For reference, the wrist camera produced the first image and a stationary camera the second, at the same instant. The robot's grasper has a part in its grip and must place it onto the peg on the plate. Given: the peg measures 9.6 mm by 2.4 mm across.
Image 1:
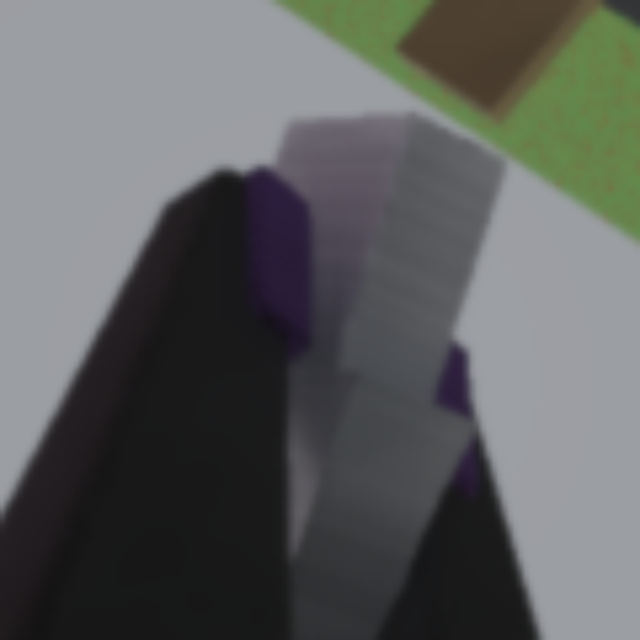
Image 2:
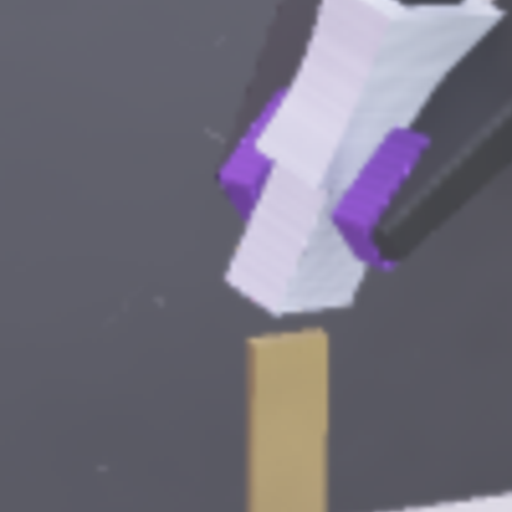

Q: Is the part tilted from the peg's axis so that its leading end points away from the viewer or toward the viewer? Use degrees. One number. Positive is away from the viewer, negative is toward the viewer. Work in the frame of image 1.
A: 6

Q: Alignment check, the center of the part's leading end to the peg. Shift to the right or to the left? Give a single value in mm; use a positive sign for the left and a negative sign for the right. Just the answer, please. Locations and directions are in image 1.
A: -0.4

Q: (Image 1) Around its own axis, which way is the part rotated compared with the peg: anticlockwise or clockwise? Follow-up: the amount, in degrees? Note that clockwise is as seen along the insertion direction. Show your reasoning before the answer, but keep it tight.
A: Across its leading end, its midline runs from (348, 115) to (442, 163)
Matched to the peg, that would run from (373, 117) to (417, 160)
So it's rolled about 31° anticlockwise
Final answer: anticlockwise, 31 degrees

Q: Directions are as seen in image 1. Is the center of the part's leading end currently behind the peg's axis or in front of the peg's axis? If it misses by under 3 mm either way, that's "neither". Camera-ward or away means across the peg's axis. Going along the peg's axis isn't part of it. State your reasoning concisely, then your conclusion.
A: Image 1: leading end at (396, 139), peg at (446, 87)
Image 2: leading end at (287, 293), peg at (288, 337)
Let g be the gap along the axis, d the offset away from image 1's camera, and s the offset to the right in image 1
s ≈ -0.4 mm
In image 1 it looks 5.1 mm out along the axis: 0.98 g + 0.18 d = 5.1
In image 2 it looks 5.6 mm out along the axis: 0.91 g - 0.41 d - 0.07 s = 5.6
Solving: g = 5.5 mm, d = -1.4 mm
Final answer: neither

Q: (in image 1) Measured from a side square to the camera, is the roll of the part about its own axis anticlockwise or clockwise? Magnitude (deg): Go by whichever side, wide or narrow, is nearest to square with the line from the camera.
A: clockwise, 33 degrees

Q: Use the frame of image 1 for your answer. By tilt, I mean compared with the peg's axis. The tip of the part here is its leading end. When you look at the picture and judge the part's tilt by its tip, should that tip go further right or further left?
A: The tip should go further right.
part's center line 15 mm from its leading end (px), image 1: (331, 337)
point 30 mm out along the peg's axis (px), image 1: (182, 412)
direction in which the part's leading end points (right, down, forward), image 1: [0.31, -0.94, 0.15]
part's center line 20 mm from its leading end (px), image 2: (347, 154)
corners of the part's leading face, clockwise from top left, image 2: (222, 279), (299, 271), (350, 306), (274, 315)
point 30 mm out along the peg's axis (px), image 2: (290, 115)
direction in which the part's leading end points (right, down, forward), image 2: [-0.41, 0.86, 0.31]
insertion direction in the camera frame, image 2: [-0.06, 0.91, 0.42]
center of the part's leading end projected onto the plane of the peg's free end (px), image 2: (286, 332)
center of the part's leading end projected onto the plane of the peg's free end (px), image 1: (443, 80)
